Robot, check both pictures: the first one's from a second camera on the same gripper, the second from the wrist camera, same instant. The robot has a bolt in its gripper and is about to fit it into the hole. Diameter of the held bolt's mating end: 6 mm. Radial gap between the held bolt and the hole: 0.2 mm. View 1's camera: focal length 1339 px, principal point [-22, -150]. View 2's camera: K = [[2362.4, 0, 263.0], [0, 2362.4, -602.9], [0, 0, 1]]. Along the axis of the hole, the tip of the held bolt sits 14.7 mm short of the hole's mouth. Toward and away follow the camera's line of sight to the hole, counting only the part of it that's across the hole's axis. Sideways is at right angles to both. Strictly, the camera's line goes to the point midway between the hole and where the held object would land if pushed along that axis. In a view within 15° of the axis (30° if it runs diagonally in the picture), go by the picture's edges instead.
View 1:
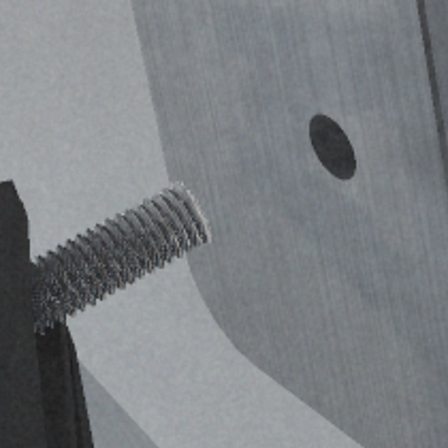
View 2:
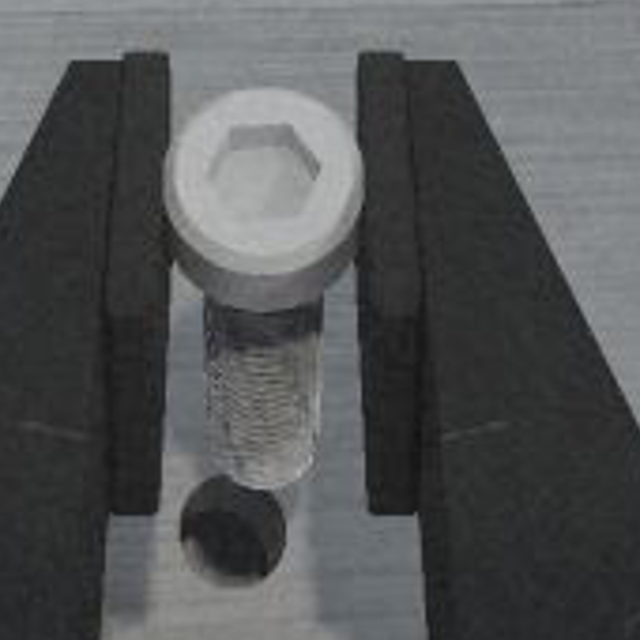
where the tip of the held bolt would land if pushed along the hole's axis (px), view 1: [327, 147]
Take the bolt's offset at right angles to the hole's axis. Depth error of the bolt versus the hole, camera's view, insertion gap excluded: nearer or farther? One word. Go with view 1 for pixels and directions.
farther
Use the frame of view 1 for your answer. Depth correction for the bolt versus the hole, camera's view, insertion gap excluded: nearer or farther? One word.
nearer
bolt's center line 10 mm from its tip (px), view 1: [94, 265]
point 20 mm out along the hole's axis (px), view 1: [147, 235]
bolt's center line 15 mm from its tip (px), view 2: [263, 300]
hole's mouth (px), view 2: [232, 530]
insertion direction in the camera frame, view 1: [0.88, -0.29, 0.37]
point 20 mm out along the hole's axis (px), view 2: [285, 417]
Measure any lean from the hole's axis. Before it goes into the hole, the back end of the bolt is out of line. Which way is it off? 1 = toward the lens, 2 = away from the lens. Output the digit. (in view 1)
2
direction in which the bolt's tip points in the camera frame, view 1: [0.89, -0.40, 0.23]
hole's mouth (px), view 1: [332, 147]
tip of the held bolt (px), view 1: [194, 211]
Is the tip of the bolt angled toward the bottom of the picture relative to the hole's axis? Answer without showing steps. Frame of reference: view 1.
no
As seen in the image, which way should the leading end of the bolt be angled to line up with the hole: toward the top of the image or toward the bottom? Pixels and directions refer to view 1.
bottom
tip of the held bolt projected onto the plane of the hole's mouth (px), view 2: [226, 517]
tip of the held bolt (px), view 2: [263, 435]
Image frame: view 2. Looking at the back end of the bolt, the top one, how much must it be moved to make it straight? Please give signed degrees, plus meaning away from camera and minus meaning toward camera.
-2°
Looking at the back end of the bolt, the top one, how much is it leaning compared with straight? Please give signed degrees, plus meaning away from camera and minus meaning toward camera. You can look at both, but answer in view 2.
+2°
